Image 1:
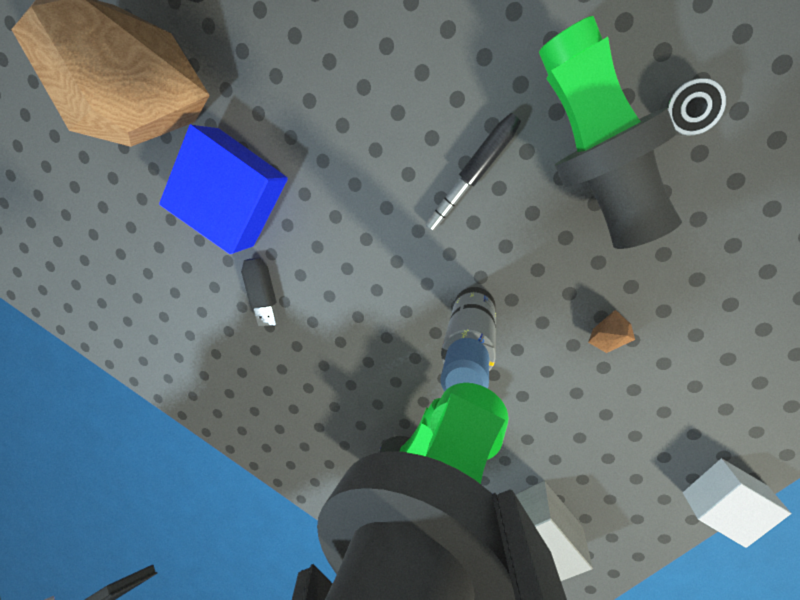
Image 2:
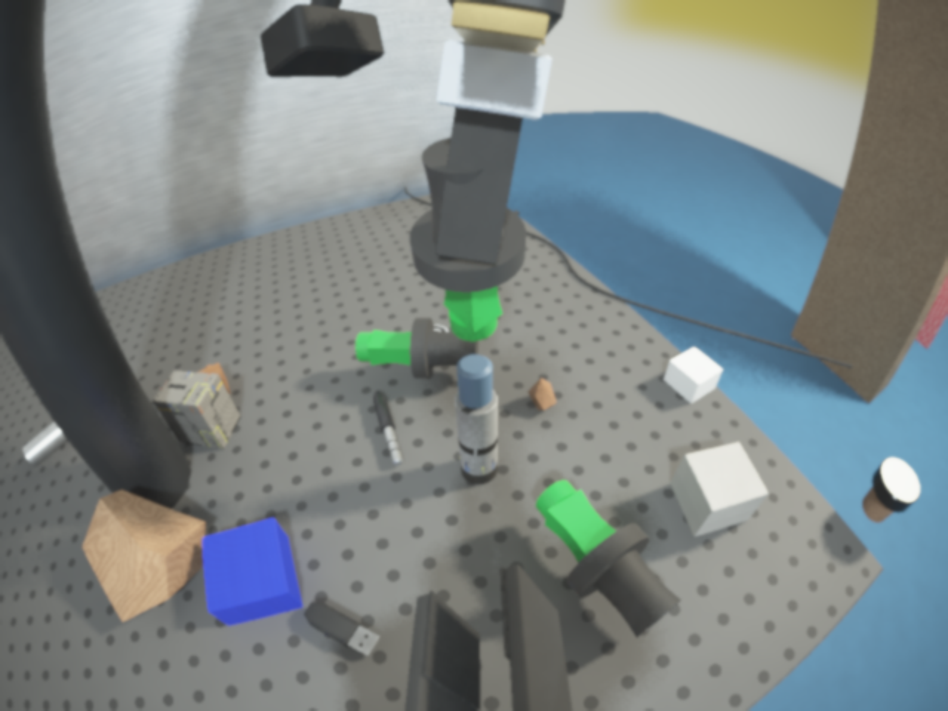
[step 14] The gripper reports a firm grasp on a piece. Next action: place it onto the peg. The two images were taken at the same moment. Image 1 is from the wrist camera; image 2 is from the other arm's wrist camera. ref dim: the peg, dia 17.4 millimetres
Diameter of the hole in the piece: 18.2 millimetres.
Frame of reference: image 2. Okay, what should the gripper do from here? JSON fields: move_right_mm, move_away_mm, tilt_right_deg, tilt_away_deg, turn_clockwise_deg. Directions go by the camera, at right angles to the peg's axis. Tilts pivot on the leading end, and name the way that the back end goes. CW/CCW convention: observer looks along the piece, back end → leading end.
{"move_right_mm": -0.5, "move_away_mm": -4.7, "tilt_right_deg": 1, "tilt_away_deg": 13, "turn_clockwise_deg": 0}
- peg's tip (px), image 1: [463, 384]
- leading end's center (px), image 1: [473, 411]
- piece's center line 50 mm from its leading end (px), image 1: [414, 559]
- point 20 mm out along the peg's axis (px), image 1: [459, 415]
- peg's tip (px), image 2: [474, 363]
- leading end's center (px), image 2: [473, 323]
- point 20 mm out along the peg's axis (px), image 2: [472, 330]
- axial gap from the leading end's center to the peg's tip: 20 mm
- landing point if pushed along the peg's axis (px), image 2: [475, 357]
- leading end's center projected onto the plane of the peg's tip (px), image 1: [476, 379]
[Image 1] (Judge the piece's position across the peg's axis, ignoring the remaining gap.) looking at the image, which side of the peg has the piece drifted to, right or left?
right
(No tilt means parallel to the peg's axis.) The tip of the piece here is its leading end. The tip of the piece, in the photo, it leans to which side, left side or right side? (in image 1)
right
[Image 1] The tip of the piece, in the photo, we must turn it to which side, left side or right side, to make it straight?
left
